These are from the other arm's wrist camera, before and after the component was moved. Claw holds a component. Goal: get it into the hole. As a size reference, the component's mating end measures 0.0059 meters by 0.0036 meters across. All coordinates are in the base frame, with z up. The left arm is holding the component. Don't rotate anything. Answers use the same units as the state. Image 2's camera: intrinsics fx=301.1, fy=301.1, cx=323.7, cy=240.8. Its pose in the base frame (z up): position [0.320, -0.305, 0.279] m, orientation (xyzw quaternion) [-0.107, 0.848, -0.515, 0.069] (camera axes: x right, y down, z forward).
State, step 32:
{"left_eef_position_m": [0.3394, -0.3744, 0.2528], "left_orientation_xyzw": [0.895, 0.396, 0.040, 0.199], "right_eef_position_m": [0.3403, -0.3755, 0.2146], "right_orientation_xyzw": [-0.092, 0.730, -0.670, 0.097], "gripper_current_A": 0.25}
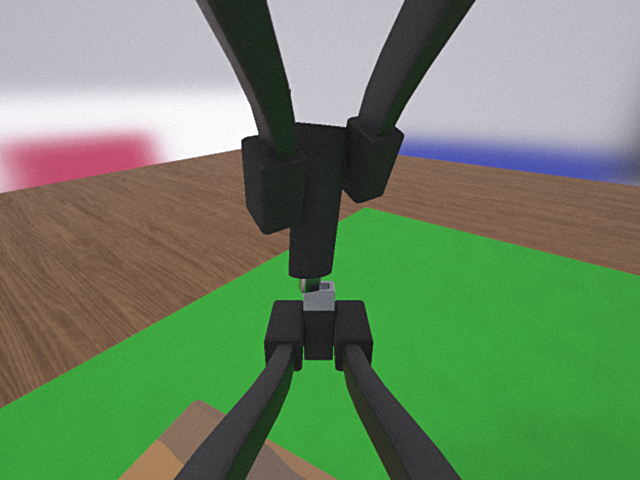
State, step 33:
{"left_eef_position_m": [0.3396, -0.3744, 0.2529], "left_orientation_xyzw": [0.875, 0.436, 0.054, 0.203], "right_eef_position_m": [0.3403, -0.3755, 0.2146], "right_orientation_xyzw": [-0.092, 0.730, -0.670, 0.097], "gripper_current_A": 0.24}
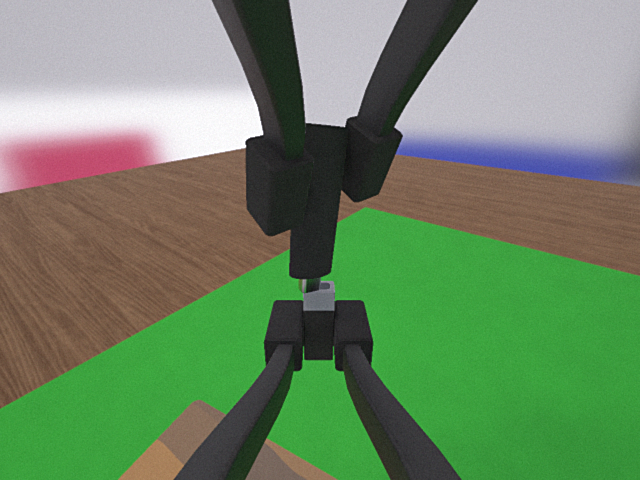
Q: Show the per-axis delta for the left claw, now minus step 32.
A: [0.0002, 0.0000, 0.0001]
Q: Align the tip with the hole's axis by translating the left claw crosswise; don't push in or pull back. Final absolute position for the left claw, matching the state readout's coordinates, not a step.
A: [0.3376, -0.3774, 0.2525]
